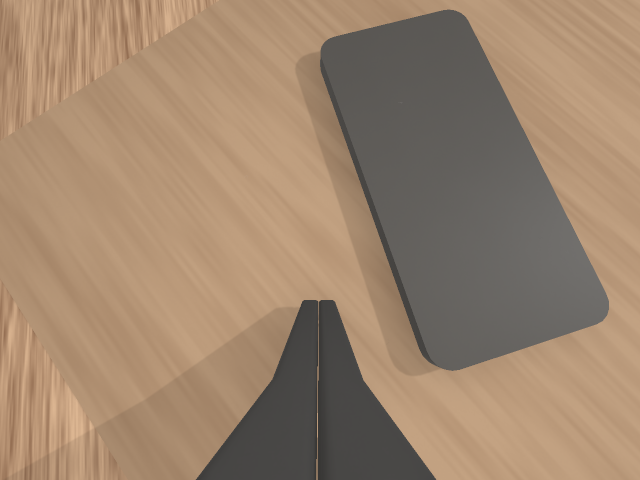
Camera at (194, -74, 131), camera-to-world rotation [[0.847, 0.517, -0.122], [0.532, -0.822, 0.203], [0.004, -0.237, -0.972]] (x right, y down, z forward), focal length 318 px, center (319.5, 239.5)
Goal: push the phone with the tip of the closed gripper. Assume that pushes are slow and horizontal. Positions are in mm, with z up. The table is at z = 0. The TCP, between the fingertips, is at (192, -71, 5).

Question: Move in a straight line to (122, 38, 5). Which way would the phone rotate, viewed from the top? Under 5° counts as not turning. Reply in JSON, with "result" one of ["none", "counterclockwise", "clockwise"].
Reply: {"result": "none"}
